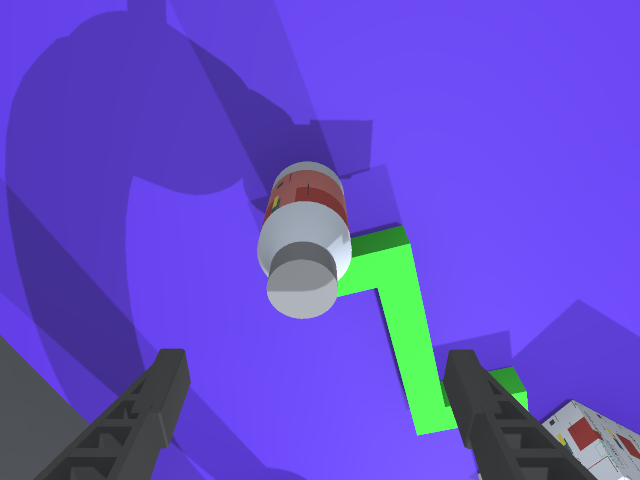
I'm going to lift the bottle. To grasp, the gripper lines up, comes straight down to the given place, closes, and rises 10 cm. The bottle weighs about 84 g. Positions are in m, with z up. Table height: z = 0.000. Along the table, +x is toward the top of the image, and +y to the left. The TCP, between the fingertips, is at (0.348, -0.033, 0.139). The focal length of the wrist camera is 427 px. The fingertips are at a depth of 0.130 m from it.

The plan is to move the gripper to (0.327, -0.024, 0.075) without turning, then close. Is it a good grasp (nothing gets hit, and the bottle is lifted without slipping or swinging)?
No.
